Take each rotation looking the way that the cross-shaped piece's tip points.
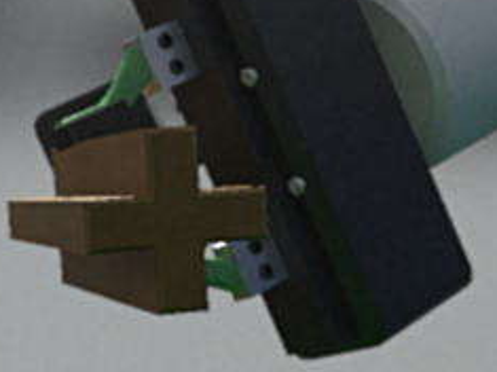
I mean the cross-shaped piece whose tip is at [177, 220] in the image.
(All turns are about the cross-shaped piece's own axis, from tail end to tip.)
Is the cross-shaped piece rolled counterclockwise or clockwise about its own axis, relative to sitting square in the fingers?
counterclockwise
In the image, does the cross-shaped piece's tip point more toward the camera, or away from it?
toward
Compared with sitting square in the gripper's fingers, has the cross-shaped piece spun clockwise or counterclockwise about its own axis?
counterclockwise
